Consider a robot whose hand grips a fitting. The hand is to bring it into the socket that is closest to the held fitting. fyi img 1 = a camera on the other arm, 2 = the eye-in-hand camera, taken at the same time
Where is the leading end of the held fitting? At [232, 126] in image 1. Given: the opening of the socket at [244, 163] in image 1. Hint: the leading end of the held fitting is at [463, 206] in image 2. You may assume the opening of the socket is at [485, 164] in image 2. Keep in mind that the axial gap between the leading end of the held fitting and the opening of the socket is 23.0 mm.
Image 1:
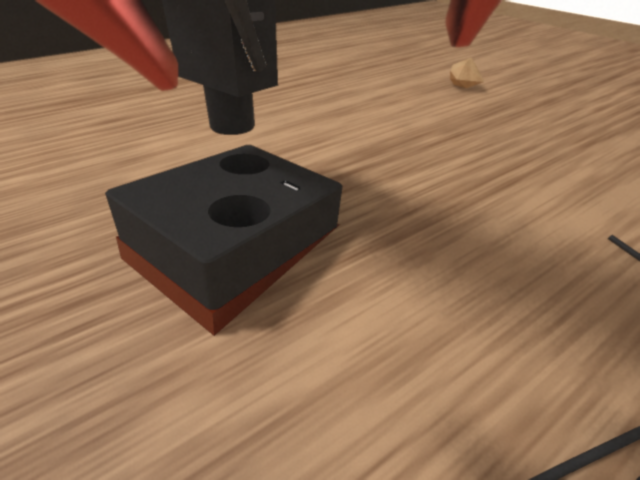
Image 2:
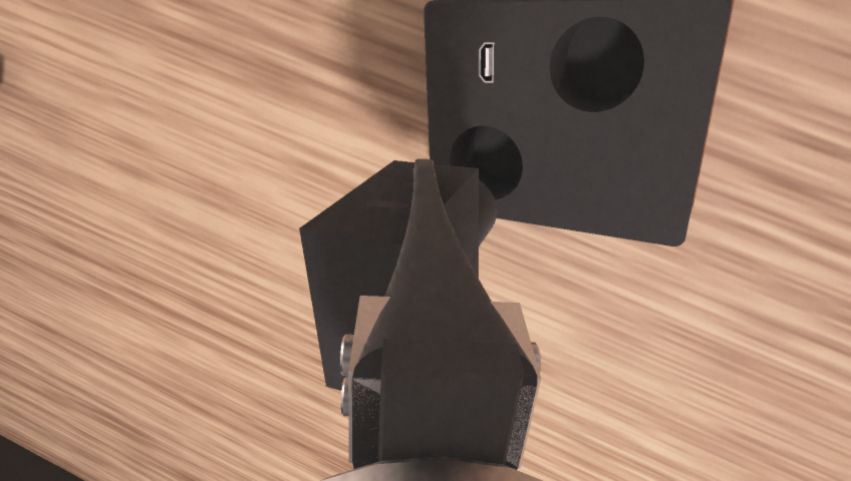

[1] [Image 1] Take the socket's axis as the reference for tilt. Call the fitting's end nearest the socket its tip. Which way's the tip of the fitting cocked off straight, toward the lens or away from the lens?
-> Away
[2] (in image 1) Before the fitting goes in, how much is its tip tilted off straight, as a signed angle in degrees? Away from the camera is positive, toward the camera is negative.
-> +2°
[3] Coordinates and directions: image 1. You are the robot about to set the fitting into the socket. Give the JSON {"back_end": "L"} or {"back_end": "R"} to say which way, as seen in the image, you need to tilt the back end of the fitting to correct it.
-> {"back_end": "R"}
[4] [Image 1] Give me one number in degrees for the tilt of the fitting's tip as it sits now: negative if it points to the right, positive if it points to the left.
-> -3°
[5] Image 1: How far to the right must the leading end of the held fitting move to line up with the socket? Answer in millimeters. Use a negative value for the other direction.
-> 6.9
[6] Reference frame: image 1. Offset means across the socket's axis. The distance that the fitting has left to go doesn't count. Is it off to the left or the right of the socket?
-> left
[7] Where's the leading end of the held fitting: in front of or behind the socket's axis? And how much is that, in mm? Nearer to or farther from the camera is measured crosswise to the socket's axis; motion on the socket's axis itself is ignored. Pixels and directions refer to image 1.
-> behind, 9.6 mm
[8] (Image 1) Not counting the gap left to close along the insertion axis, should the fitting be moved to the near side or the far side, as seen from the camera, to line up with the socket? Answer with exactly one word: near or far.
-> near
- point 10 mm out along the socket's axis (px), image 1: [244, 150]
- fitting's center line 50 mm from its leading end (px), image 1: [223, 45]
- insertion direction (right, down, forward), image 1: [-0.09, 0.80, 0.60]
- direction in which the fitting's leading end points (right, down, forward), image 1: [-0.04, 0.77, 0.63]
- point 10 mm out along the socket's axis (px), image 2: [477, 171]
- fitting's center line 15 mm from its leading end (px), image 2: [451, 220]
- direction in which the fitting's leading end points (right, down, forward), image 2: [0.39, -0.44, 0.81]
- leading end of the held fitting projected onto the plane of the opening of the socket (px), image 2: [482, 188]
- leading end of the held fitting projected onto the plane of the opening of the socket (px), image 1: [234, 158]
